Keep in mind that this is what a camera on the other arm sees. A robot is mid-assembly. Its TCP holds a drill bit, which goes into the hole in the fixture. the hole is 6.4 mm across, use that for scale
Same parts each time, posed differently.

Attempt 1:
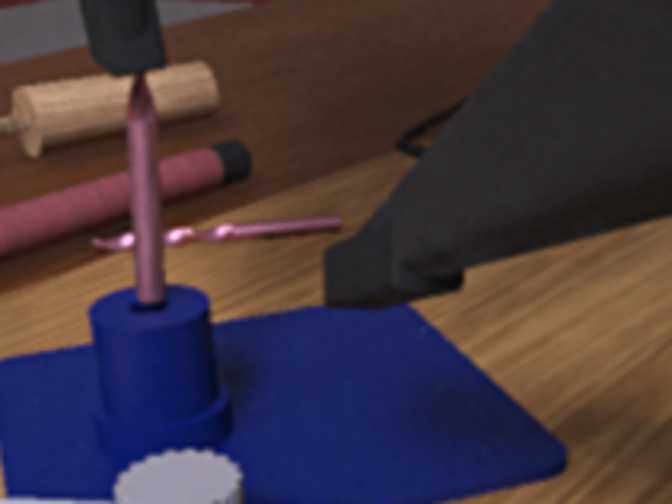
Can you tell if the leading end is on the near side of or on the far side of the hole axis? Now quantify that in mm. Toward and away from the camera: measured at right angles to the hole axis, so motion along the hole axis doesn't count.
Far side, 1.2 mm
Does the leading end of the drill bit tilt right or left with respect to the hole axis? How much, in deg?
Left, 4°
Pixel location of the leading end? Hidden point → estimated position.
x=151, y=300
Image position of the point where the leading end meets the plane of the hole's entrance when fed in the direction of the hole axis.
x=151, y=302

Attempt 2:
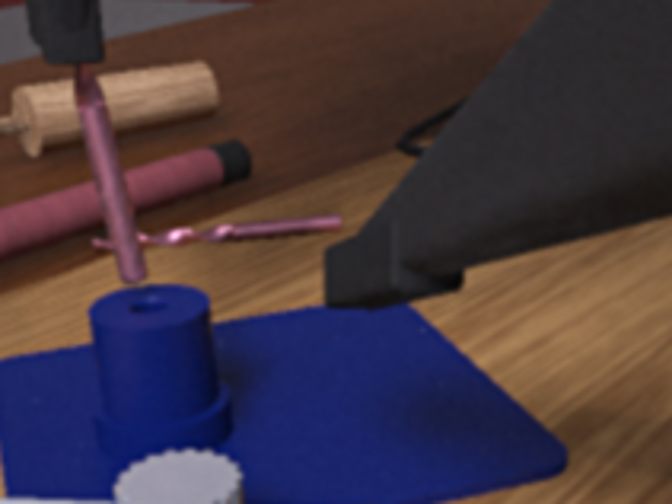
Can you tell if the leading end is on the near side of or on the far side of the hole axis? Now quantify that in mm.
Far side, 7.1 mm
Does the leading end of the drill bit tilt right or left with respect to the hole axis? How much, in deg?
Right, 6°
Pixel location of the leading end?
x=135, y=280
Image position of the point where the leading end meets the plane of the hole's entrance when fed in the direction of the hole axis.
x=137, y=292
